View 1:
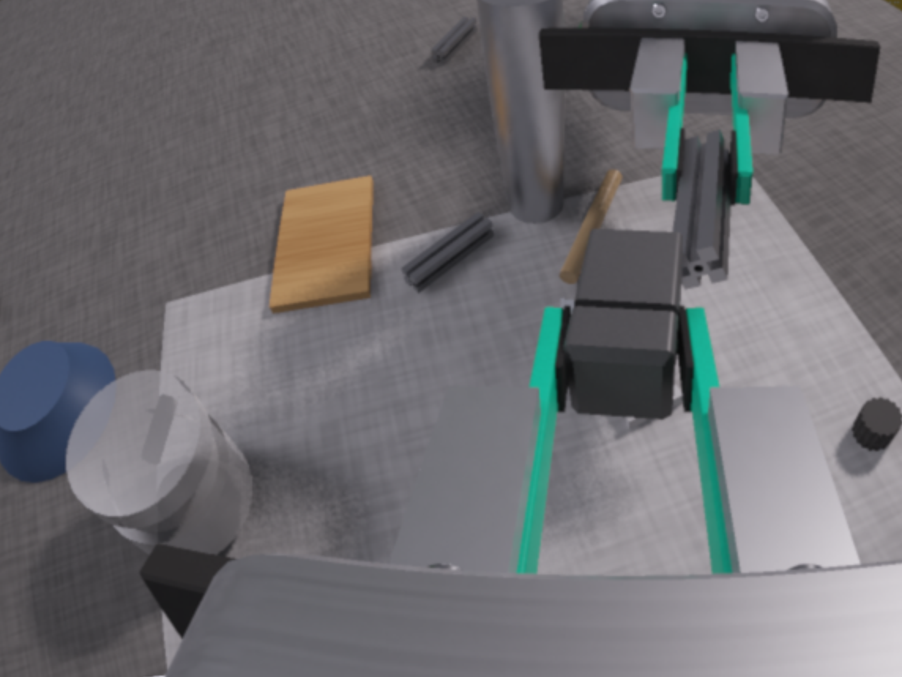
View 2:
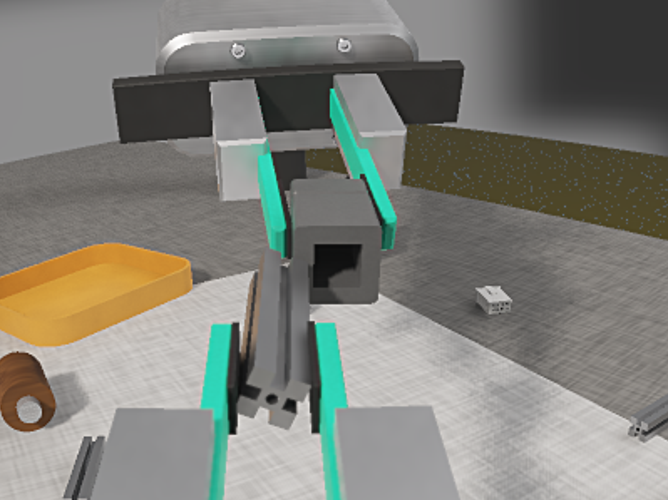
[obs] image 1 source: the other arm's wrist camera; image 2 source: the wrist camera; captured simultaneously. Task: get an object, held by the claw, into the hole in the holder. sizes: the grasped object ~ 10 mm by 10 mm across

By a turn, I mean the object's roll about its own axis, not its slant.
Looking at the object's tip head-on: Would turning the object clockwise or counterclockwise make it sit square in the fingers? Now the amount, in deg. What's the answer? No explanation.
clockwise, 22.0°

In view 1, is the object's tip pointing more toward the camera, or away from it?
toward

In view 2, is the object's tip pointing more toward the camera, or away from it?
away

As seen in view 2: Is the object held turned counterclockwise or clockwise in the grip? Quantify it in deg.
clockwise, 22.0°
